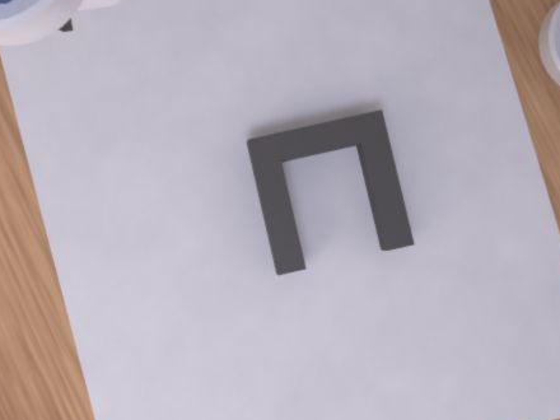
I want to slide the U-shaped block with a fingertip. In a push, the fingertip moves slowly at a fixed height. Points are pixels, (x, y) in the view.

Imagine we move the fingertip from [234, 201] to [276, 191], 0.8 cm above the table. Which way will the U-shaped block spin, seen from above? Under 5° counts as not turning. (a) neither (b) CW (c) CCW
a
